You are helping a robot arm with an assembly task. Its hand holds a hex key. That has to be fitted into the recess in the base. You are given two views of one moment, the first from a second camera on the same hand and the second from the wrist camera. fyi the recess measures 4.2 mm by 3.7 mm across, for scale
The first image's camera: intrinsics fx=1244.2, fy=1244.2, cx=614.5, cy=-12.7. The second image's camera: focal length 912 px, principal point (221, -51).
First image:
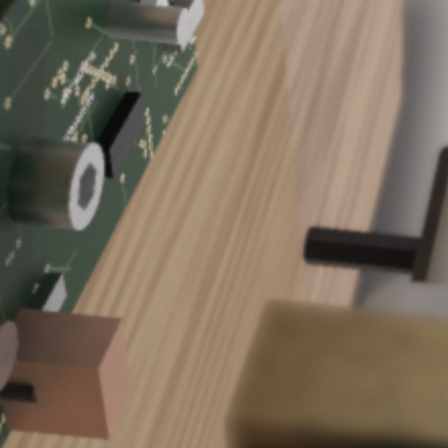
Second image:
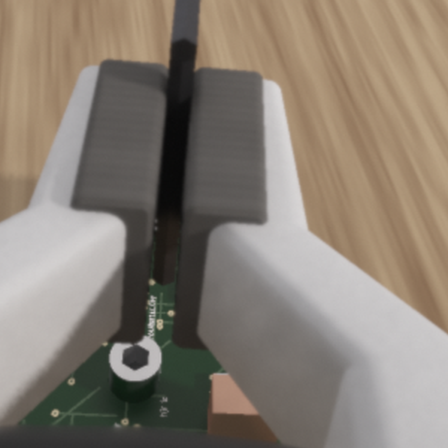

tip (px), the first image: (306, 244)
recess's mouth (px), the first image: (87, 186)
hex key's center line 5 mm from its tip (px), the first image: (365, 251)
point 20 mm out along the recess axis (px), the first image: (327, 211)
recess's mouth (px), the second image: (135, 357)
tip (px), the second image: (163, 276)
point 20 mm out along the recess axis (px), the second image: (142, 259)
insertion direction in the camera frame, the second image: [-0.09, 0.86, 0.51]
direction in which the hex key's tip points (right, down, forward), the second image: [-0.09, 0.86, 0.51]
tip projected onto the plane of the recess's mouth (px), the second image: (155, 366)
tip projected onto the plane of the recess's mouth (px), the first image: (85, 222)

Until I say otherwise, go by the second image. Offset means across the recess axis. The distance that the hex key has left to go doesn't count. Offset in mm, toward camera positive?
1 mm

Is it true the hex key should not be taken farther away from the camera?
No

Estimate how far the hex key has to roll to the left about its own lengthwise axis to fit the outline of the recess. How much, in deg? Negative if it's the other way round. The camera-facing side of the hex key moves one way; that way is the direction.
-2

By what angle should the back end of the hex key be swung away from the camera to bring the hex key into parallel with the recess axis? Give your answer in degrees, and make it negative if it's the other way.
0
